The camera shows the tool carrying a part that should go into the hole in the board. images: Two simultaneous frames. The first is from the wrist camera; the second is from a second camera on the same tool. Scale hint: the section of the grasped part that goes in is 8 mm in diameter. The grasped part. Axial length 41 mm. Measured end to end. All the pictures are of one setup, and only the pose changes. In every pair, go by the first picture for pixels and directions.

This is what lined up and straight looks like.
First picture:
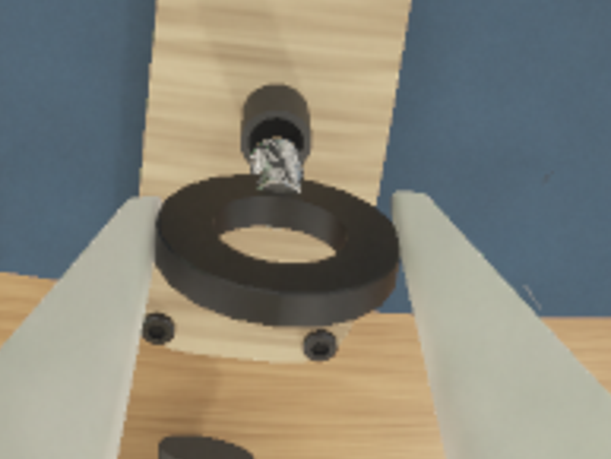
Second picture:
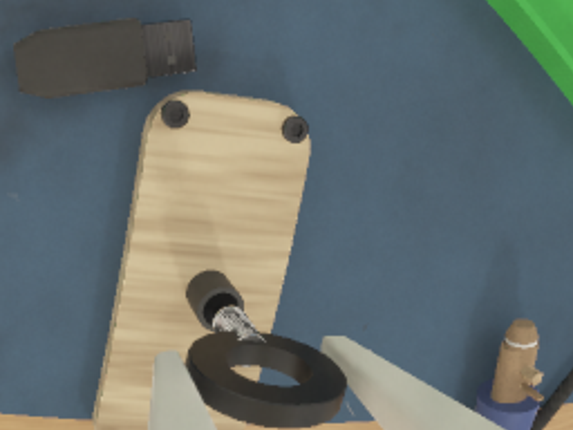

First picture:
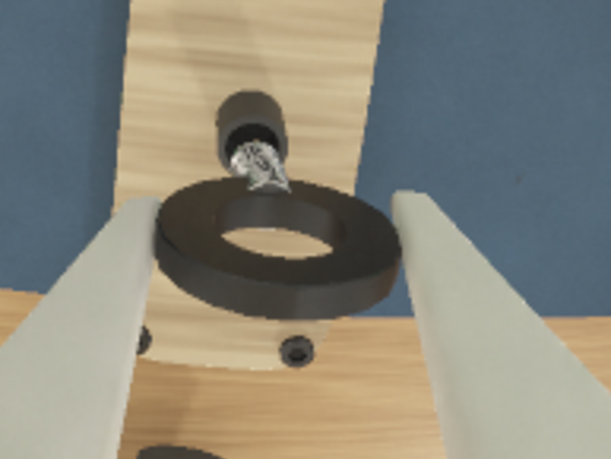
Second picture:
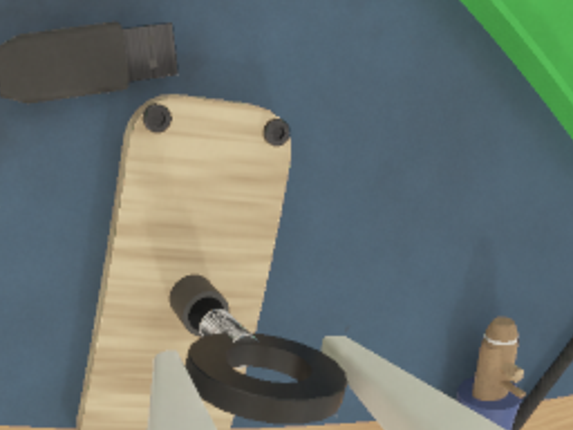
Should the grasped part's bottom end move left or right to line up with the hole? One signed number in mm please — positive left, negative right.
0.2

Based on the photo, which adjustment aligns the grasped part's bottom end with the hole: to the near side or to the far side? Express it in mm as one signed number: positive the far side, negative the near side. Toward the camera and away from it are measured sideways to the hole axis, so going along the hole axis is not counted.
0.1

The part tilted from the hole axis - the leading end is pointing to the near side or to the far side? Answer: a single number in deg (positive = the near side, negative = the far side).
-1

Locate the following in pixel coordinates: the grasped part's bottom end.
(255, 164)

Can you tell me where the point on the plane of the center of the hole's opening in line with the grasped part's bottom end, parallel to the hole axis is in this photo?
(253, 147)

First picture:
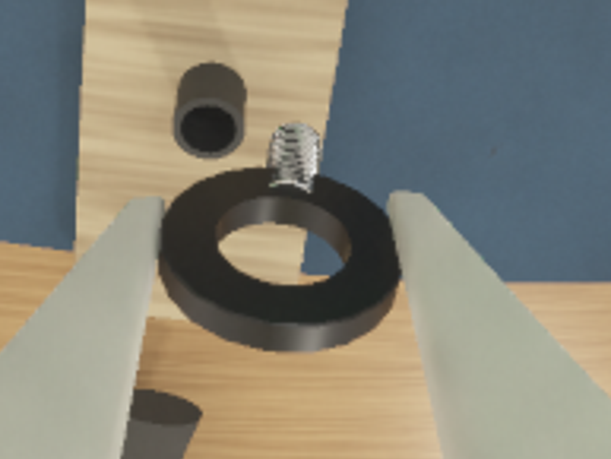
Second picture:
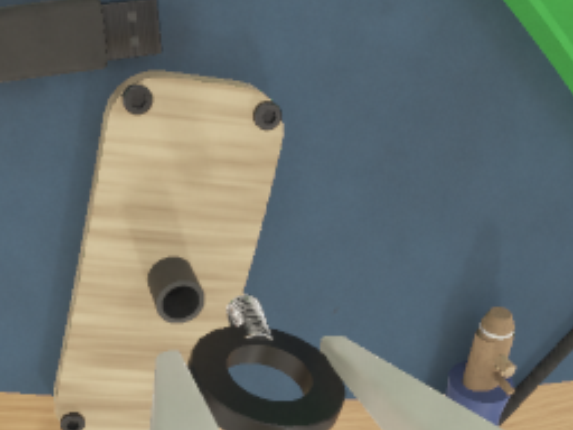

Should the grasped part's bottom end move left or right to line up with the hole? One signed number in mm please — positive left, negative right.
13.3

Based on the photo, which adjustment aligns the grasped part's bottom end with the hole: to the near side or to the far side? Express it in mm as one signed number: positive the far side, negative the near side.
0.7

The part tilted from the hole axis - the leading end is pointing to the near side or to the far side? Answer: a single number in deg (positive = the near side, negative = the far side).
2

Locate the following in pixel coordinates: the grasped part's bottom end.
(296, 142)

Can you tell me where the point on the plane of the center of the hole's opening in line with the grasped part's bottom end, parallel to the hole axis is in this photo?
(295, 127)
